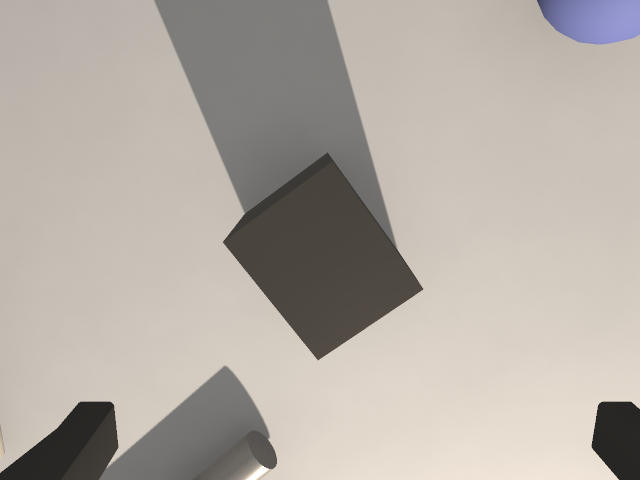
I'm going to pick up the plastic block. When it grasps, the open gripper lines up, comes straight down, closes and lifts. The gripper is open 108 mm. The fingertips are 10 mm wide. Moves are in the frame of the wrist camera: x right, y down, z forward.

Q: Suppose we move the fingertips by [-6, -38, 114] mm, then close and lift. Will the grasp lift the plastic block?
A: Yes

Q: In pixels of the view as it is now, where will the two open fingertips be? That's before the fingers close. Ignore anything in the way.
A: [207, 248] and [439, 249]

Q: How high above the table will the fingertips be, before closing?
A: 31 mm

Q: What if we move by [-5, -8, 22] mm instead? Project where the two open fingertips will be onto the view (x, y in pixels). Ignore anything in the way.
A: [134, 364] and [529, 365]

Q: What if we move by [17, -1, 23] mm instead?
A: [213, 390] and [607, 390]

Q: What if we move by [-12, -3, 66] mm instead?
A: [161, 346] and [457, 347]

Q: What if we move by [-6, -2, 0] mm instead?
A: [89, 417] and [566, 417]
